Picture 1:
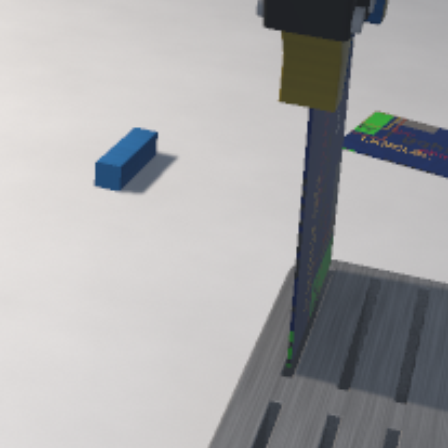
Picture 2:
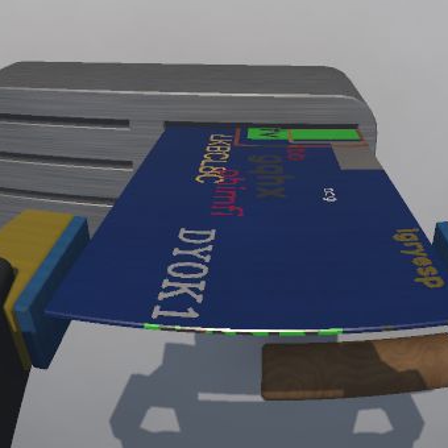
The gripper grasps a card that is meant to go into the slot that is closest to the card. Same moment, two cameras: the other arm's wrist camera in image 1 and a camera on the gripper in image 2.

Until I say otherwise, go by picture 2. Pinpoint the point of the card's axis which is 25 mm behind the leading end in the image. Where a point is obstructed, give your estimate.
(262,160)

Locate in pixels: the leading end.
(262,129)

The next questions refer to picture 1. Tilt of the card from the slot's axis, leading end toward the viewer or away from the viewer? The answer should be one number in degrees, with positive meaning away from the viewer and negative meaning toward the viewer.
0

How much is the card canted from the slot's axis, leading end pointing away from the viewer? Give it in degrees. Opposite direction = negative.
0

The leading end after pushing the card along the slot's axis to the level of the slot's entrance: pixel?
(309,316)

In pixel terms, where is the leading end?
(310,311)

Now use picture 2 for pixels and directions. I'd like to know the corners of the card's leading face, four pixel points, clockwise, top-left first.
(172,126), (353,128), (352,131), (172,129)

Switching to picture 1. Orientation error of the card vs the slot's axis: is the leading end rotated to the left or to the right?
right

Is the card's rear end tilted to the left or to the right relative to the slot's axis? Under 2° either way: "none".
left

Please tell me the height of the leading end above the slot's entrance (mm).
1.5

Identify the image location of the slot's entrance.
(309,317)

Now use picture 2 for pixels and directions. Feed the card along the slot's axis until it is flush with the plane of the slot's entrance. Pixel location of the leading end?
(262,128)

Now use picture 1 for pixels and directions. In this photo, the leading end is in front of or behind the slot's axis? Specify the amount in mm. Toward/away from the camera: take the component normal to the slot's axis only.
0.5 mm behind

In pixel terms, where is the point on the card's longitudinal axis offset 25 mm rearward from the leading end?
(319,220)

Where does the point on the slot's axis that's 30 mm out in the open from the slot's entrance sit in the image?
(327,208)

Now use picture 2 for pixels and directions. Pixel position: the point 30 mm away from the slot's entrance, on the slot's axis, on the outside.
(259,172)

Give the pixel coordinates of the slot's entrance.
(260,128)
